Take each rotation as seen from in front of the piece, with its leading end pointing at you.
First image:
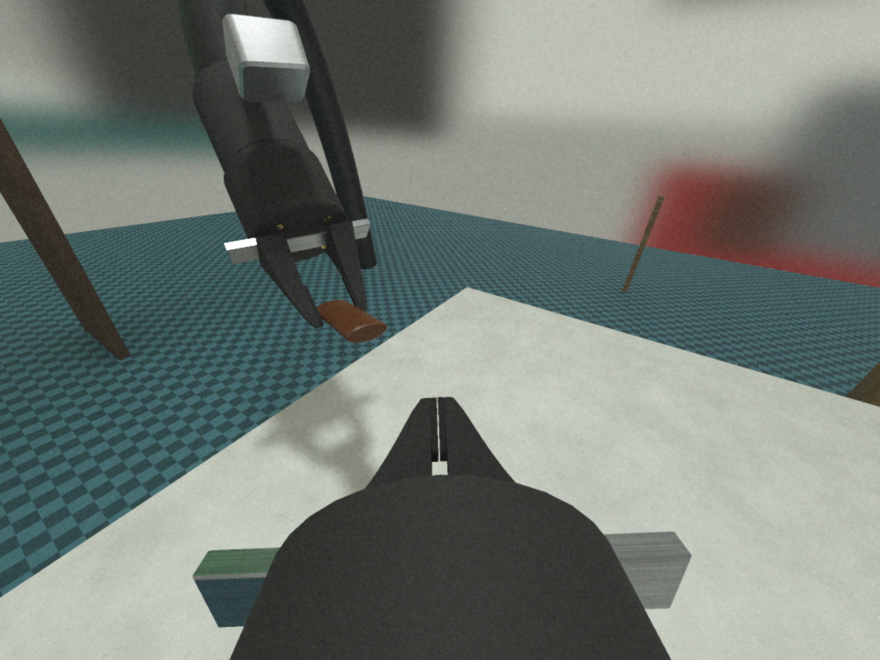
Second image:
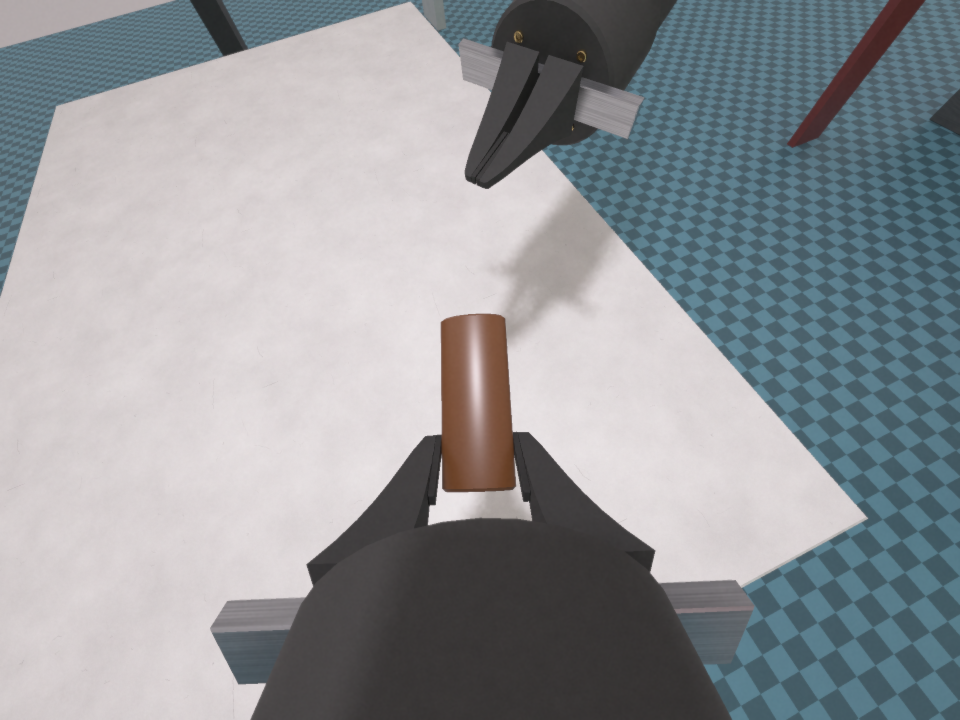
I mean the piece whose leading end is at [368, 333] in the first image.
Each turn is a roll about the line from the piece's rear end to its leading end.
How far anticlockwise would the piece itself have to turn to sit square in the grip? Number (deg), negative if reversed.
+5
